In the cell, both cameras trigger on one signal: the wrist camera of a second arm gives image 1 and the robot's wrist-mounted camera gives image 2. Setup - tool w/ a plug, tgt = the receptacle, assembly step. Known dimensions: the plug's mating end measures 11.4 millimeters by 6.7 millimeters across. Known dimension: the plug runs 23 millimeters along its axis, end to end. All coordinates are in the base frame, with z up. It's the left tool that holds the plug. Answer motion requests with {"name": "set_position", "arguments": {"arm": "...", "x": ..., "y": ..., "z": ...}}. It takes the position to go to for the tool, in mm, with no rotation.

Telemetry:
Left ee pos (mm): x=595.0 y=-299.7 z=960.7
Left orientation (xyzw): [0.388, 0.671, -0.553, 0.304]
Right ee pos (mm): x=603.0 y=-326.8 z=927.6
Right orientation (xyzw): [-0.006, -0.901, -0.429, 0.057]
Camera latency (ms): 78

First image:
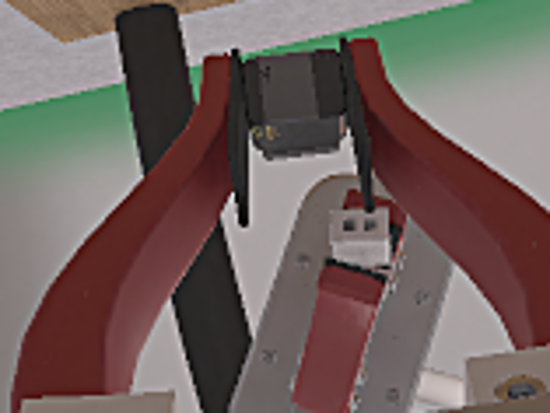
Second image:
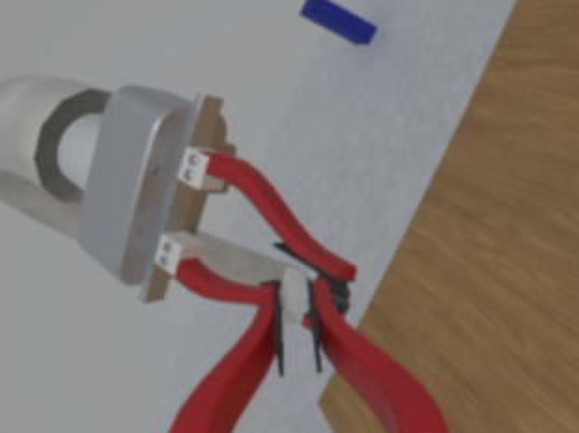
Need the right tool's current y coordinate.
-326.8
